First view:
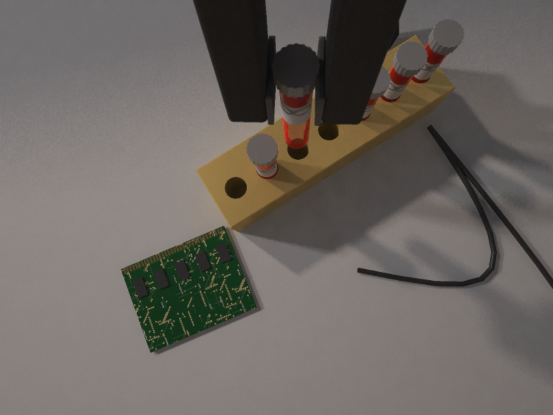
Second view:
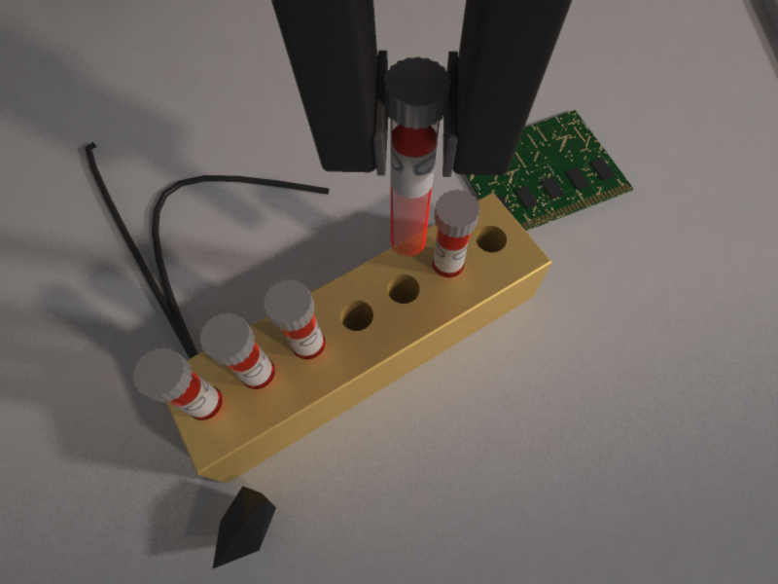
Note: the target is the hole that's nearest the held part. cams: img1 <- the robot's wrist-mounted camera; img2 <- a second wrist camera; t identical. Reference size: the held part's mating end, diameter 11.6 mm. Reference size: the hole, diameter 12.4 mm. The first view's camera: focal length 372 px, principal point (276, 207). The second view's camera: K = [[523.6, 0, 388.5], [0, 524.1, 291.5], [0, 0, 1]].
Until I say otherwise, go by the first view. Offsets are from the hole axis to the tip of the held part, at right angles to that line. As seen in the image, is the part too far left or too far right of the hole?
Too far left
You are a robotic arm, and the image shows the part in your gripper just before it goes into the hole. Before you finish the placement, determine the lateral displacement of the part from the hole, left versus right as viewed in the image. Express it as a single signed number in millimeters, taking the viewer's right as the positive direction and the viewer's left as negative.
-1.2 mm
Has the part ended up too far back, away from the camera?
No
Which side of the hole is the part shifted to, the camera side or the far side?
The camera side, 3.3 mm.
